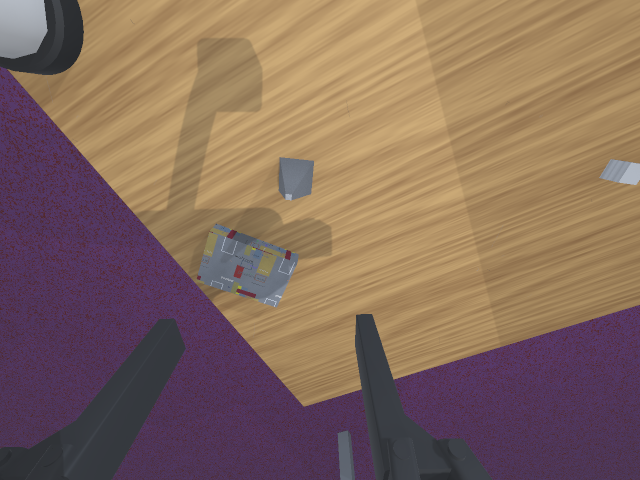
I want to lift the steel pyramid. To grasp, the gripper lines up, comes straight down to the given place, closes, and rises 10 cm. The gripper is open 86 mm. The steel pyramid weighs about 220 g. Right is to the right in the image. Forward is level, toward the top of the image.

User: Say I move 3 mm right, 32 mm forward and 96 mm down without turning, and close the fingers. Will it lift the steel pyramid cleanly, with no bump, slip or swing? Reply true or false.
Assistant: true

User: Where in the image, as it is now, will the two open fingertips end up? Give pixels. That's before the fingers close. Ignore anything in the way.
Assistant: (235, 207) and (346, 203)

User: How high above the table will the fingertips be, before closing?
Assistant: 62 mm
